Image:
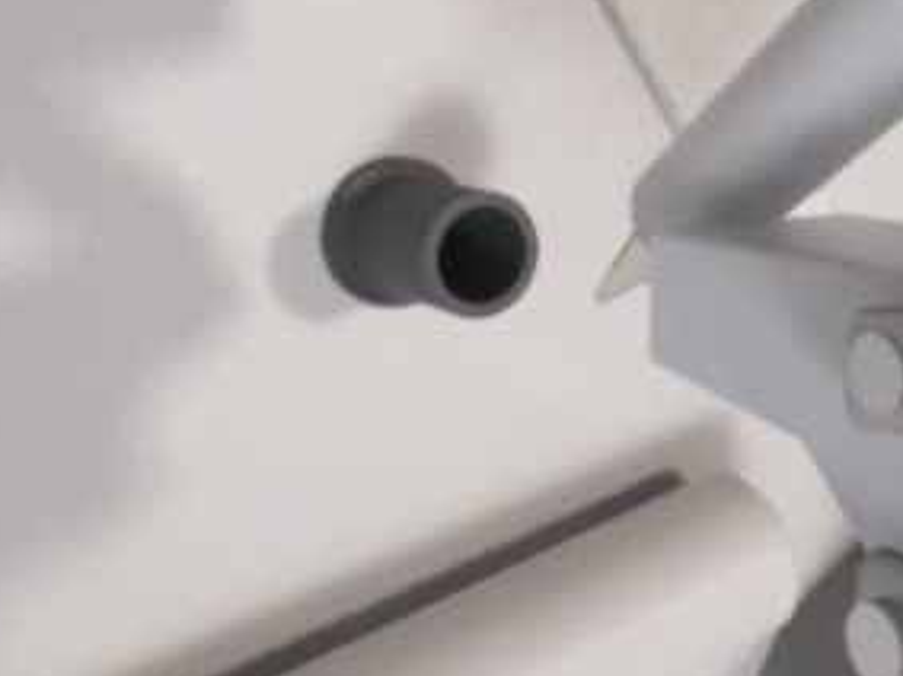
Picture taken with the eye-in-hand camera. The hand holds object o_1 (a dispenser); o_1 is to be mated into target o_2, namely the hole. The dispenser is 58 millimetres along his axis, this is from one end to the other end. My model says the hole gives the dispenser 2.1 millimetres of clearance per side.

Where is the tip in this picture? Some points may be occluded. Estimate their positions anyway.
[599, 298]
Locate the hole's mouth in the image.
[482, 255]
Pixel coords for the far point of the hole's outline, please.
[523, 266]
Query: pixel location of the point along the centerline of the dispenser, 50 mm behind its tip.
[885, 30]
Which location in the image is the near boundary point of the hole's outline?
[439, 242]
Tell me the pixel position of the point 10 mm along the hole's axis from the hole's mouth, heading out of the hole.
[530, 268]
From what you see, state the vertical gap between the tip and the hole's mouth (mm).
23 mm
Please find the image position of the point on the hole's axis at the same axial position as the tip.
[602, 288]
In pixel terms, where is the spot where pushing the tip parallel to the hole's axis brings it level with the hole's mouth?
[479, 263]
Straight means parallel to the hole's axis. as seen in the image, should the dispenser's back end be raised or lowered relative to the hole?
it should be lowered.
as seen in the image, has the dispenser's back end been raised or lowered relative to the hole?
it's been raised.
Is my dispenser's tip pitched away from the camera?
Yes.
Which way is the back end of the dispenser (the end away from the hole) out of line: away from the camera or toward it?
Toward it
